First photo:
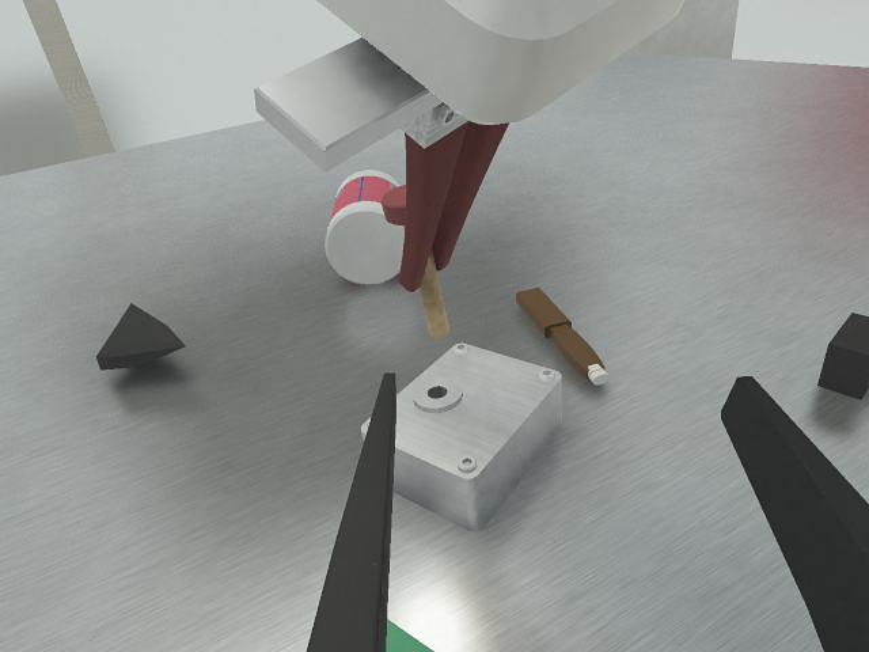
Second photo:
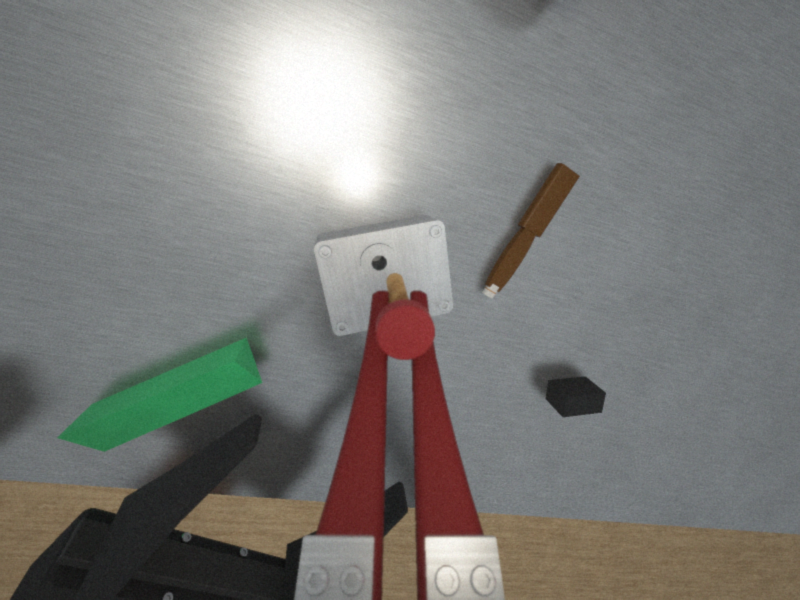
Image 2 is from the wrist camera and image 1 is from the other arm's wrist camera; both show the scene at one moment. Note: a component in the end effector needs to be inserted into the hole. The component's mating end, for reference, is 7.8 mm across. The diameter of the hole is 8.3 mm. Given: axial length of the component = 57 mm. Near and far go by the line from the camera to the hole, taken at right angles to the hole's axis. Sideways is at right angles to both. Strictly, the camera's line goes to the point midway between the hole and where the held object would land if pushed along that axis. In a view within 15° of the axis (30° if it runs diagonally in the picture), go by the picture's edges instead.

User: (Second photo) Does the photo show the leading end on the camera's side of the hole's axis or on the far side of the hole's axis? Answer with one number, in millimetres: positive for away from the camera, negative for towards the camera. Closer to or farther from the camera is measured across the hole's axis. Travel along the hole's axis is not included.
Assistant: +3.5
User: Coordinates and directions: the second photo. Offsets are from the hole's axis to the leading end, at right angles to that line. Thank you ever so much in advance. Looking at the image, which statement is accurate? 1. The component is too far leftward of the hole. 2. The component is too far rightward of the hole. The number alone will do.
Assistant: 2
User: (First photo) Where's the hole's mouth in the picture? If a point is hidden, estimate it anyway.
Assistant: (437, 392)
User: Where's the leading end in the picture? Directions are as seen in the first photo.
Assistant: (439, 331)
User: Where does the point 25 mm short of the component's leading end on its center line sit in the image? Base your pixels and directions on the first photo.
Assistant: (426, 276)
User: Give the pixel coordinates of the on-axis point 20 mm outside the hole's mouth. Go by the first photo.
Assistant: (431, 351)
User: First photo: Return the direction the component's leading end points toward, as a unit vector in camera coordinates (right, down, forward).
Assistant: [0.19, 0.80, 0.57]
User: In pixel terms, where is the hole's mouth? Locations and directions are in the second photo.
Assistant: (379, 262)
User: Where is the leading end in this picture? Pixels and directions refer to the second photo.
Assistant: (394, 281)
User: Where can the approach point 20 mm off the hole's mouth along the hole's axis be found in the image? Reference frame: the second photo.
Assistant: (384, 272)
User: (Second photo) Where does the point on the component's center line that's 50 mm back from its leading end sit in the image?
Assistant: (403, 324)
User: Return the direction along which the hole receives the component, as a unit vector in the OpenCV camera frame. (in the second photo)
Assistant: [-0.17, -0.30, 0.94]
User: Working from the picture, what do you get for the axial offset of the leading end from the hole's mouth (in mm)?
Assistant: 27.9 mm
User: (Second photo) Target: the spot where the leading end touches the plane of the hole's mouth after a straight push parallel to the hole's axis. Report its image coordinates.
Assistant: (386, 266)
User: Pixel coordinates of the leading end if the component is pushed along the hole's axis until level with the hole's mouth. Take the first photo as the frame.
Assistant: (447, 389)
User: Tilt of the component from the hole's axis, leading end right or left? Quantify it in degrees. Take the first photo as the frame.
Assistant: Right, 4°
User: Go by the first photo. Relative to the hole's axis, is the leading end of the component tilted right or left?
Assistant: Right
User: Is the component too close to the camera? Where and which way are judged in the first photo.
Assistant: No.
